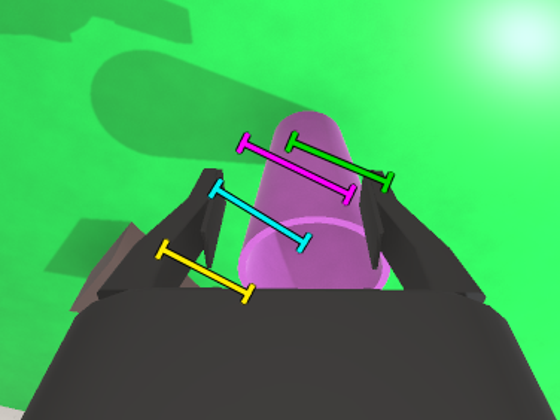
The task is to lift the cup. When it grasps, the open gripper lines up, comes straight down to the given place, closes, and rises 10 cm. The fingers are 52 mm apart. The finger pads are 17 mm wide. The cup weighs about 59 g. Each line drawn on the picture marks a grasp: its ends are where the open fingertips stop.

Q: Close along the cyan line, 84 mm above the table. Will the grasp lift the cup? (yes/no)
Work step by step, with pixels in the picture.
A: Open fingertips: (215, 188) and (304, 242)
Way in: clear.
The fingers overlap it by 18 mm from their tips.
Width at the pads: 6 mm
Once gripped, the pads press on it about 5° from head-on.
Weight: about 59 g
Center of mass: (310, 190), 30 mm horizontally from the middle of where it's gripped
The pads can hold that.
Answer: yes
